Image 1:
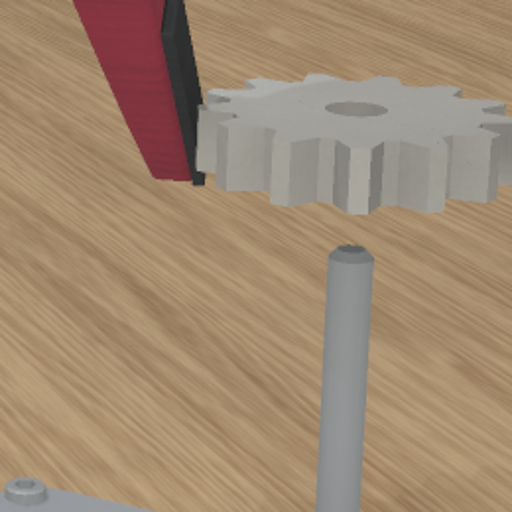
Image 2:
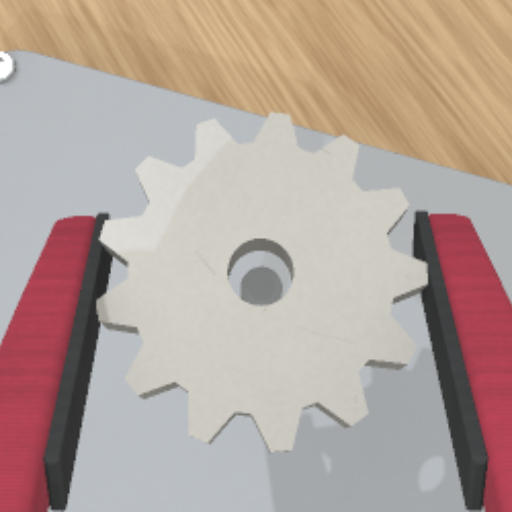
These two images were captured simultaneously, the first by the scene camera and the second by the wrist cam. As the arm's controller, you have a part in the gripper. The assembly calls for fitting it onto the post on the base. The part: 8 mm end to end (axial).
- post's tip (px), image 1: [351, 248]
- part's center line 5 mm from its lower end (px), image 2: [260, 275]
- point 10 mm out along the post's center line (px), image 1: [355, 172]
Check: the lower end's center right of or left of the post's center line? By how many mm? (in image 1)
left, 0.3 mm
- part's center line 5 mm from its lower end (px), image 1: [355, 131]
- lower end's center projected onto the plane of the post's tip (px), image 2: [259, 294]
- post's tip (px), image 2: [261, 286]
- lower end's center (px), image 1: [352, 170]
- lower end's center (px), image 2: [260, 282]
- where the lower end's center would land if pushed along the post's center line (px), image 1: [348, 250]
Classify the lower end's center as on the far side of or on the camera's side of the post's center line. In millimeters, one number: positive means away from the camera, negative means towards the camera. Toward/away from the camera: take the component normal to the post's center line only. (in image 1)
-1.0
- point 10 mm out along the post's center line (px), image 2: [262, 274]
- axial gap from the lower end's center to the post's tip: 10.4 mm
